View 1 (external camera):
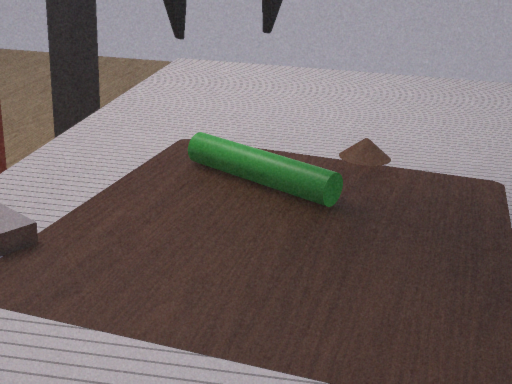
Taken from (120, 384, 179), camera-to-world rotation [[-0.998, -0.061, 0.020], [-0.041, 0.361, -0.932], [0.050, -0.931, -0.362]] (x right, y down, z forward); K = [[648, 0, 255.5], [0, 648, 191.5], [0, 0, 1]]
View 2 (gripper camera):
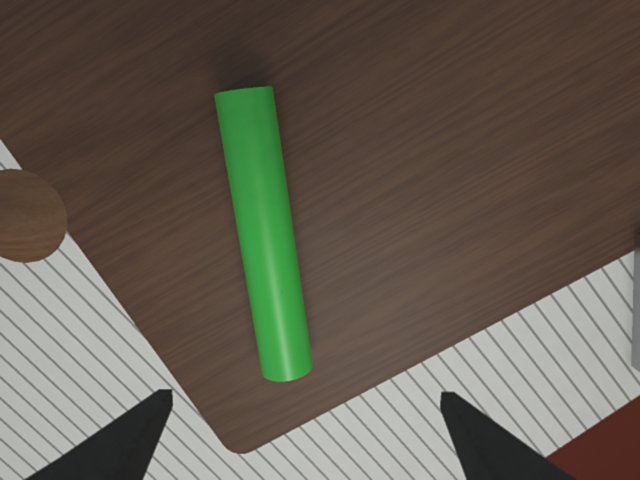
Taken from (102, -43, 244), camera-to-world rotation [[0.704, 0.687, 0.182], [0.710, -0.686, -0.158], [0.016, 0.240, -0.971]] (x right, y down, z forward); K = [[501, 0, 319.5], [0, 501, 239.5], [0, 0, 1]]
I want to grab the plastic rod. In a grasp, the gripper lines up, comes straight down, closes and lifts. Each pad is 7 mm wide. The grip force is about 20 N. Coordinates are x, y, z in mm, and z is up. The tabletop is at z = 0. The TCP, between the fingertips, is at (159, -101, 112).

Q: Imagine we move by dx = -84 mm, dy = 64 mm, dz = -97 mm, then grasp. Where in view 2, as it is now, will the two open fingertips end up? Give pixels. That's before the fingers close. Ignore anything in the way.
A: (183, 58) and (366, 62)

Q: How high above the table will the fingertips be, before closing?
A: 15 mm

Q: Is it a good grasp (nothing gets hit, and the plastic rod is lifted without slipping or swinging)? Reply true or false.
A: false

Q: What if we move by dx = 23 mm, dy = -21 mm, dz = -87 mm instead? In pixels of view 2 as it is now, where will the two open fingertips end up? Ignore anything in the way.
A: (228, 357) and (394, 358)

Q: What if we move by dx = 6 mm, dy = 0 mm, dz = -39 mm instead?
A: (212, 349) and (424, 352)

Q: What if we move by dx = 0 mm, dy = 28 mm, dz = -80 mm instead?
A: (263, 257) and (442, 260)

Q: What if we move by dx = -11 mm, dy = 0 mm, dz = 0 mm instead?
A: (143, 372) and (414, 375)
